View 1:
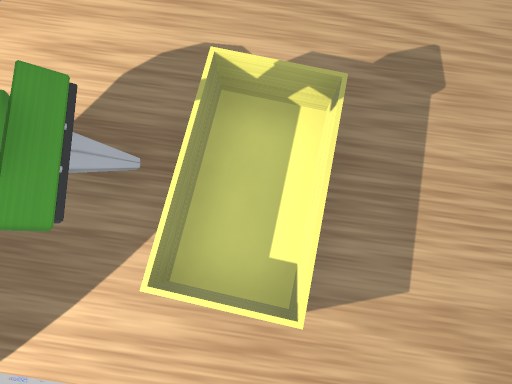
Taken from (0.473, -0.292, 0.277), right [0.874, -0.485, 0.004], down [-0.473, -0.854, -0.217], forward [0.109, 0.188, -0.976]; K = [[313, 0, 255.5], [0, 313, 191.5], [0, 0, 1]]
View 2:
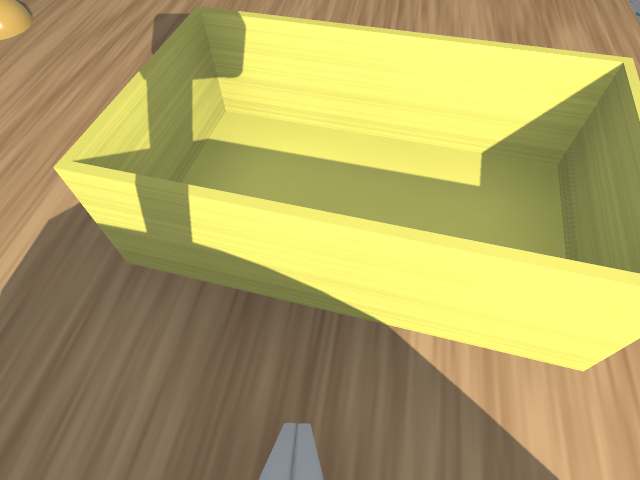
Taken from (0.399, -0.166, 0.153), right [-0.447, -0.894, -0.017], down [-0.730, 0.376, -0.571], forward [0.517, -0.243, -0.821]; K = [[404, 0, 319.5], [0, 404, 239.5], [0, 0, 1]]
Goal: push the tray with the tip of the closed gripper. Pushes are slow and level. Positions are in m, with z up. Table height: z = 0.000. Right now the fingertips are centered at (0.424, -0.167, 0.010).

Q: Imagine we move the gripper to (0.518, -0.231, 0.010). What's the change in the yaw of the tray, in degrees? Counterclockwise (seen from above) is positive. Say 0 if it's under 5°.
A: -14
